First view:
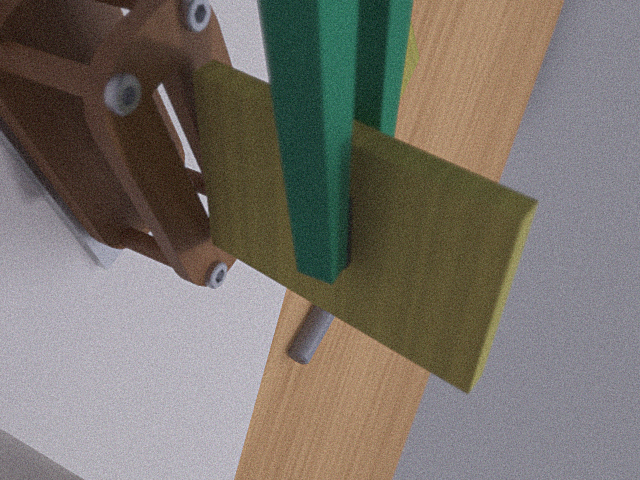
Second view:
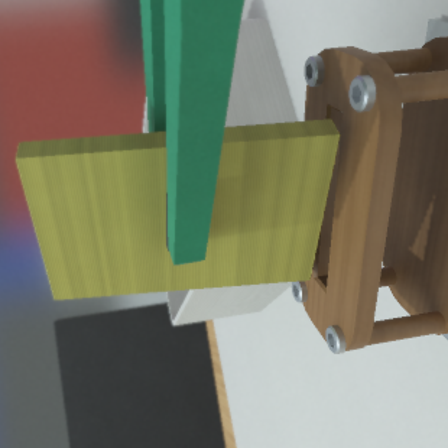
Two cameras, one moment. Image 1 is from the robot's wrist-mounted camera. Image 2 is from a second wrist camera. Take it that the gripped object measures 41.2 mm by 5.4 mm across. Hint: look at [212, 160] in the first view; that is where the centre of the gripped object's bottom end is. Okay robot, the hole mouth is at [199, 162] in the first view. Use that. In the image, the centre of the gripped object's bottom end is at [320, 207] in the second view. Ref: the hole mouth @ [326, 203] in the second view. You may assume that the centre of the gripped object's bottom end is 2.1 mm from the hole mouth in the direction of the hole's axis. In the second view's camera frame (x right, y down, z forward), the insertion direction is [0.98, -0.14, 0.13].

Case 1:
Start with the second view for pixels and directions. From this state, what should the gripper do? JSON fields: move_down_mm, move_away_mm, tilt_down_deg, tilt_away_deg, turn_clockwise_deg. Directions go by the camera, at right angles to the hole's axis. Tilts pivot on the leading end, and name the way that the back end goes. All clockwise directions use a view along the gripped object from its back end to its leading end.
{"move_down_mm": -0.6, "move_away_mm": 1.4, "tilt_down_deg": 3, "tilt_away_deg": -7, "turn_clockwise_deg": -16}

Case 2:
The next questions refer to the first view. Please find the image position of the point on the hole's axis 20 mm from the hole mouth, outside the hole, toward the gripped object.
[287, 194]

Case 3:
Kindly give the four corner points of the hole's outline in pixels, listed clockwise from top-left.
[174, 72], [232, 213], [218, 233], [154, 95]

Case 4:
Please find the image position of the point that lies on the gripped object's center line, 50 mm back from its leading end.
[437, 277]

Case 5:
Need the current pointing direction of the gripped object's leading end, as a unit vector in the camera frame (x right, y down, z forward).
[-0.80, -0.43, 0.41]

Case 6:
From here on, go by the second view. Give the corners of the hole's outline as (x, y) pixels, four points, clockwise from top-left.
[328, 107], [341, 114], [325, 290], [314, 276]

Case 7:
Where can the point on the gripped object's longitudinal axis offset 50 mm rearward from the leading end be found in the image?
[90, 225]

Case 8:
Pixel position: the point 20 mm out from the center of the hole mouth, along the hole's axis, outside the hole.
[238, 215]

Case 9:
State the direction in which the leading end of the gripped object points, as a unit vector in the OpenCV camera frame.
[1.00, -0.08, 0.01]

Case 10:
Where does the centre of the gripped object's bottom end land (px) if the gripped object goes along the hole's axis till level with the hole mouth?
[329, 206]

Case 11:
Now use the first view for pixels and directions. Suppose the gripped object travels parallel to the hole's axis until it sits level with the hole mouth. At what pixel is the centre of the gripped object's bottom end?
[203, 156]
